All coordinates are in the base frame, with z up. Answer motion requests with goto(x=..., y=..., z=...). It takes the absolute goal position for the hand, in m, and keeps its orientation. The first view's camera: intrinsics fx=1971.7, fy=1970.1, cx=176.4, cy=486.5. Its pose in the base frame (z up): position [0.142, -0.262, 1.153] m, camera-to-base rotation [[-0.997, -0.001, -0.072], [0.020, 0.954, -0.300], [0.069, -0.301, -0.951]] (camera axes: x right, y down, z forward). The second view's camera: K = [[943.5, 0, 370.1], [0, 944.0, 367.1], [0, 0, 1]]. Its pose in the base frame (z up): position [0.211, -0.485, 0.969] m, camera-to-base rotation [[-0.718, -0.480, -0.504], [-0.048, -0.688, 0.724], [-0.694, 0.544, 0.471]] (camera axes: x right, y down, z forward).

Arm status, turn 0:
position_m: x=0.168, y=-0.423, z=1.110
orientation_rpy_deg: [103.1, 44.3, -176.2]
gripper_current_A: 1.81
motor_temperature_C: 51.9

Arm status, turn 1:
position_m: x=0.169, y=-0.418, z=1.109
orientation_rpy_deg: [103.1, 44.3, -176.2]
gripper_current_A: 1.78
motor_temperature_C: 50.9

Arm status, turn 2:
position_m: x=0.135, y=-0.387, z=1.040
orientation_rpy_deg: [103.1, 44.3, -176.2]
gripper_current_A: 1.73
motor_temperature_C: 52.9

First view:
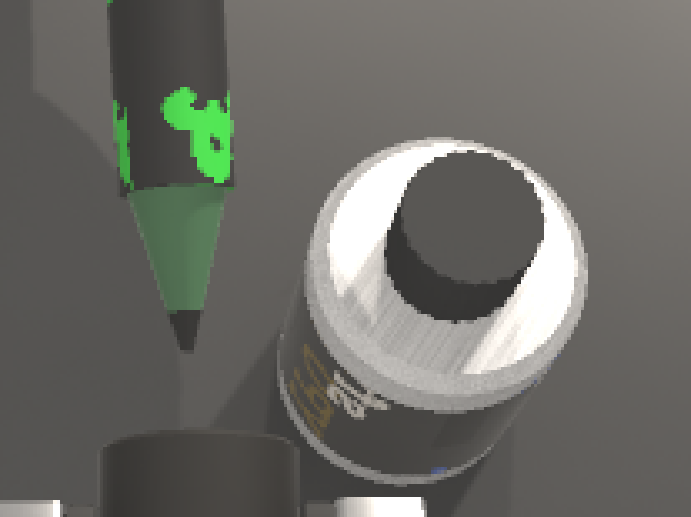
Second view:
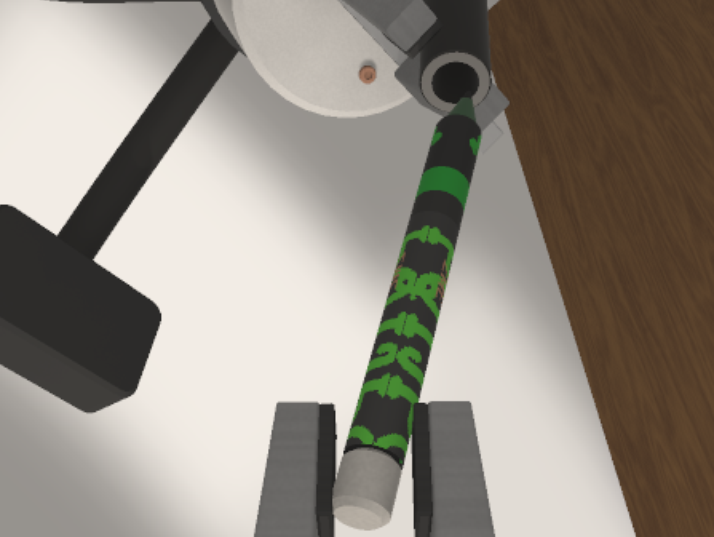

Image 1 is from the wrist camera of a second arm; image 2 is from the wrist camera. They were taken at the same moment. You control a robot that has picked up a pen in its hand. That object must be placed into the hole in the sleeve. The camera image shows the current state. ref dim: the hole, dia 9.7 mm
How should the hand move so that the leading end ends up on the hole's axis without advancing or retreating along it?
goto(x=0.135, y=-0.386, z=1.044)

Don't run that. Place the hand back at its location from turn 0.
goto(x=0.168, y=-0.423, z=1.110)
